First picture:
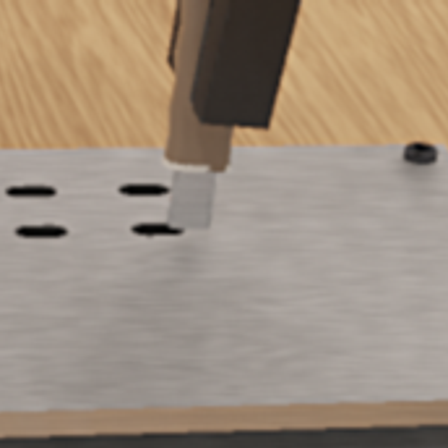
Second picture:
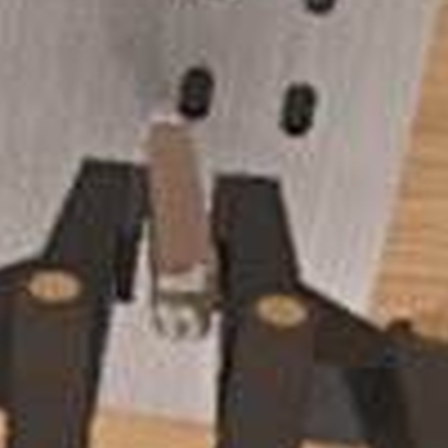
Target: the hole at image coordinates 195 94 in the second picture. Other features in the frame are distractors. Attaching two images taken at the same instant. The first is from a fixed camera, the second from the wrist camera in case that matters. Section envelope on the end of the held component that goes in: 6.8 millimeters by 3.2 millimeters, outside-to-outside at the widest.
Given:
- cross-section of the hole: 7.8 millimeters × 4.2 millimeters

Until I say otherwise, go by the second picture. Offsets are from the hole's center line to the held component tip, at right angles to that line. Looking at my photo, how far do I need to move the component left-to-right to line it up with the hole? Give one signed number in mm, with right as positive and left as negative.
+4.0 mm
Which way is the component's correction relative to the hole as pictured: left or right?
Right
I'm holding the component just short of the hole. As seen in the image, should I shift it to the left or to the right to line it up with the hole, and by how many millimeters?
To the right, 4.0 mm
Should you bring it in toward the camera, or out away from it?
In toward the camera
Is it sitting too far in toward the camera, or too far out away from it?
Too far out away from it
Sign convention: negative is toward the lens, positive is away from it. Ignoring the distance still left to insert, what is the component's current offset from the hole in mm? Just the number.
3.9
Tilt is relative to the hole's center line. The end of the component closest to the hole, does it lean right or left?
It leans left.
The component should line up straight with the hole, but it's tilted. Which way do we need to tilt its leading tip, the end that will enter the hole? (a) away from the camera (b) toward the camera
a
